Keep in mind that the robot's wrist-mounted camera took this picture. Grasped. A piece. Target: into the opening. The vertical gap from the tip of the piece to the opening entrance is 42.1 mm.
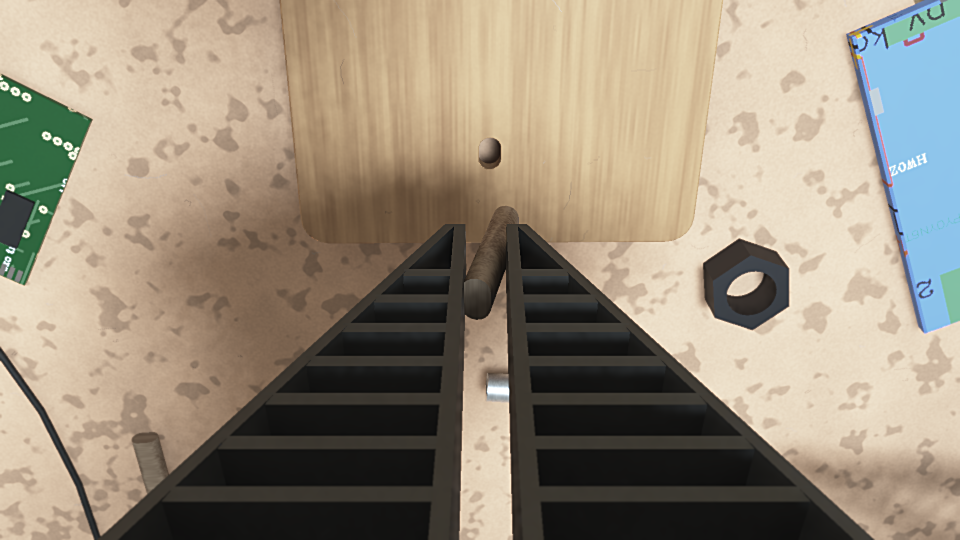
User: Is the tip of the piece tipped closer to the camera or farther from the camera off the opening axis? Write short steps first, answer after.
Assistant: Tip at x=506, y=224
20 mm back along its center line: x=486, y=273
If it were straight, that would be at x=512, y=274
The difference has a component of 2.9 px closer to the camera
At about 5.37 px/mm, that's 2.9 / 5.37 = 0.5 mm
Its rear end leans asin(0.5 / 20) = 1° that way, so its tip points farther from the camera
Answer: Farther
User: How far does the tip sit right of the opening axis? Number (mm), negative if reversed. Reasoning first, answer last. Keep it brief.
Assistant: Tip at x=506, y=224, opening at x=489, y=153
Gap along the axis ≈ 42.1 mm
Pushed straight in, it lands at x=496, y=146
Its miss has a component of 6.8 px right
Scale that way ≈ 4.39 px/mm
Offset = 6.8 / 4.39 = 1.5 mm
Answer: 1.5
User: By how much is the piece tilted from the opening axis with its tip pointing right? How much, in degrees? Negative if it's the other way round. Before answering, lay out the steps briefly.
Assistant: Tip at x=506, y=224
20 mm back along its center line: x=486, y=273
If it were straight, that would be at x=512, y=274
The difference has a component of 26.1 px left
At about 6.09 px/mm, that's 26.1 / 6.09 = 4.3 mm
Its rear end leans asin(4.3 / 20) = 12° that way, so its tip points right
Answer: 12
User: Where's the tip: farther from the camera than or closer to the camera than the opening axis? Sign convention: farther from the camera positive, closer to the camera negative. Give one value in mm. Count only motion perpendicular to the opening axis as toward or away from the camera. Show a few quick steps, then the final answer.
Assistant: Tip at x=506, y=224, opening at x=489, y=153
Gap along the axis ≈ 42.1 mm
Pushed straight in, it lands at x=496, y=146
Its miss has a component of 6.1 px closer to the camera
Scale that way ≈ 4.16 px/mm
Offset = 6.1 / 4.16 = 1.5 mm
Answer: -1.5
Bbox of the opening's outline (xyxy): [478, 138, 501, 169]
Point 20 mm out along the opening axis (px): x=493, y=186
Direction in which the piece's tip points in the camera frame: [0.18, -0.45, 0.87]
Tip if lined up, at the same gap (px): x=498, y=232
